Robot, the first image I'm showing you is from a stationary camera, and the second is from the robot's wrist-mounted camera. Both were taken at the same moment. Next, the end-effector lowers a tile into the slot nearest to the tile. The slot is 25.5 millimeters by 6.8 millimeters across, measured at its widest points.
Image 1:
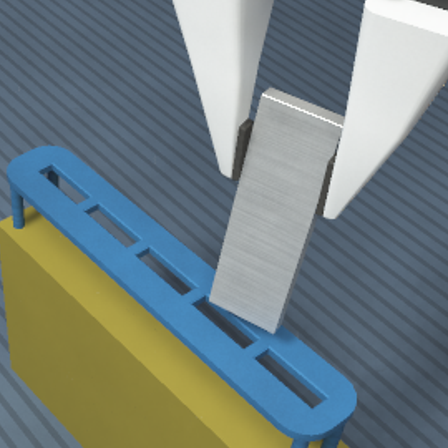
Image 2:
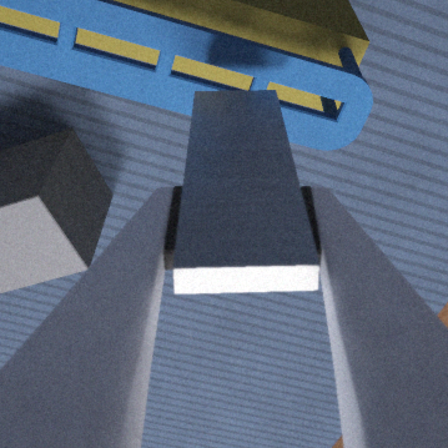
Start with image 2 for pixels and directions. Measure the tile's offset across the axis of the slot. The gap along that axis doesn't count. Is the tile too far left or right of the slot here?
right
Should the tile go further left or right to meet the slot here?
left
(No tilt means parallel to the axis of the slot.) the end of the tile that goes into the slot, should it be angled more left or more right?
right
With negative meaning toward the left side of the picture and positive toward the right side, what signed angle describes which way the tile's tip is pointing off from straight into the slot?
-1.5°
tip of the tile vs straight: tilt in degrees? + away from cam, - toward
+6.8°
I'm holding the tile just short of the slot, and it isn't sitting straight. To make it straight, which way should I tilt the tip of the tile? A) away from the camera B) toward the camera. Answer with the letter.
B
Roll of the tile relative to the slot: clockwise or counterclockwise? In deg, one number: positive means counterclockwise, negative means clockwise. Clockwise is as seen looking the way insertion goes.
17.4
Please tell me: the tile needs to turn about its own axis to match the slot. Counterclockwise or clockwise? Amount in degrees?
Clockwise, 17.4°
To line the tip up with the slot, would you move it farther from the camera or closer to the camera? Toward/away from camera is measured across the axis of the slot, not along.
Closer
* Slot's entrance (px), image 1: [224, 320]
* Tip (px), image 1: [244, 313]
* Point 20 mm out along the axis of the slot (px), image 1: [231, 279]
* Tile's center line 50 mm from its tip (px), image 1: [280, 190]
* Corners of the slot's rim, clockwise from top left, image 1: [191, 302], [206, 293], [258, 338], [243, 348]
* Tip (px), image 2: [235, 98]
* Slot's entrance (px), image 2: [212, 76]
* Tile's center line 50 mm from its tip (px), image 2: [241, 188]
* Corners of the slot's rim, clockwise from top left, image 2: [175, 55], [254, 78], [248, 96], [170, 74]
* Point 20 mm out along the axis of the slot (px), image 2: [209, 108]
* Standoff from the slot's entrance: 10.2 mm
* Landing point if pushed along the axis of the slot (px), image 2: [235, 82]
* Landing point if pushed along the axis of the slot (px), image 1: [240, 333]
